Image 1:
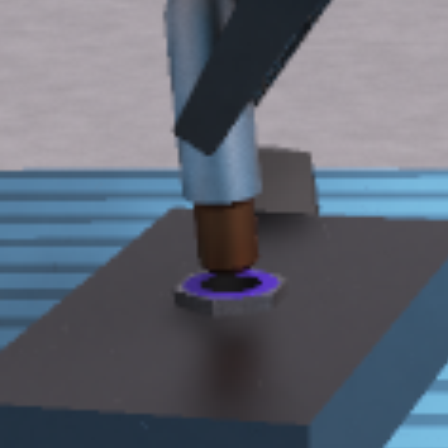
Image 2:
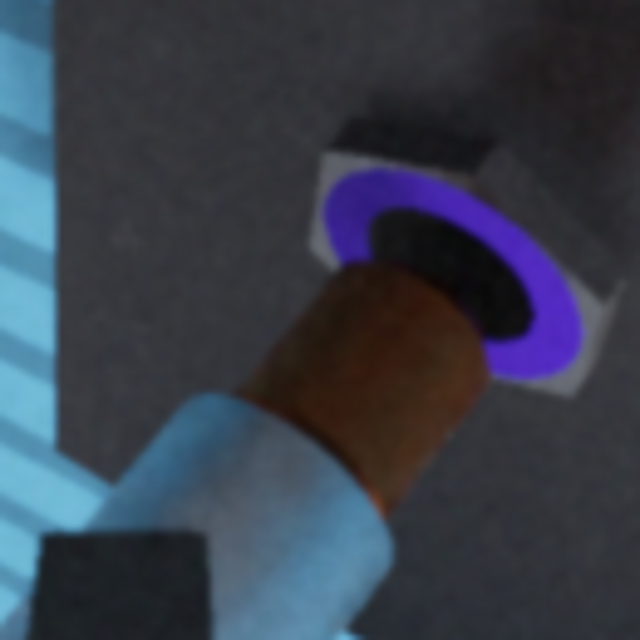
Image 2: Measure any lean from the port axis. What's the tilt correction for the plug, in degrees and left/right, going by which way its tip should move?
3° left
